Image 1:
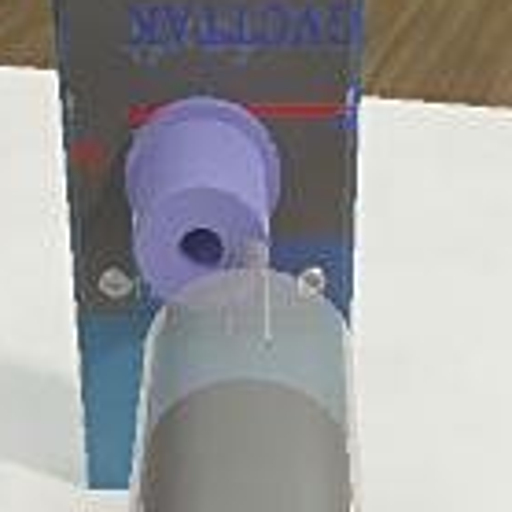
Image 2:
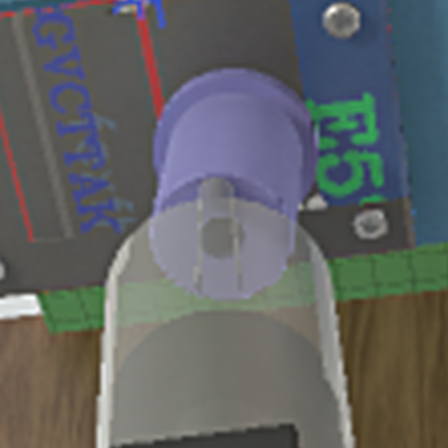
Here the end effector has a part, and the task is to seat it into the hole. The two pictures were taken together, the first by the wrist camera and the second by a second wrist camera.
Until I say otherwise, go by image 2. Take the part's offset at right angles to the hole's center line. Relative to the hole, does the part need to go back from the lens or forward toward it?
Back from the lens, 6.0 mm.
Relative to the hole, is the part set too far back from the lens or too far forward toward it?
Too far forward toward the lens, 6.0 mm.
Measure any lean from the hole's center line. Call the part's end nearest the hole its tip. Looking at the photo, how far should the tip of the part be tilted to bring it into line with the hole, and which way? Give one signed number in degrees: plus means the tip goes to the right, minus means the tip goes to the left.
5.5°
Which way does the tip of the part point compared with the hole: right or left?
Left
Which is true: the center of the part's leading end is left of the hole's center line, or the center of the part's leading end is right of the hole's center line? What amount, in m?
0.0016 m left
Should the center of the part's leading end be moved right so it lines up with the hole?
Yes
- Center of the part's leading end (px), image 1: [251, 252]
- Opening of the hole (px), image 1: [201, 249]
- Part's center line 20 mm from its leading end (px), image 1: [249, 340]
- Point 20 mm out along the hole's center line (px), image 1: [199, 322]
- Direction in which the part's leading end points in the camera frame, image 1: [0.01, -0.66, 0.75]
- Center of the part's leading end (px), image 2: [215, 191]
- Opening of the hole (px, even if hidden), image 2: [222, 238]
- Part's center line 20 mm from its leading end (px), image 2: [218, 279]
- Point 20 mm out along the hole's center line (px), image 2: [207, 326]
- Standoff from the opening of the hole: 0.0003 m
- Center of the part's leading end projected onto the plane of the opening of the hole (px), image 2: [216, 190]
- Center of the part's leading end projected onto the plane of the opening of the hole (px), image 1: [251, 251]
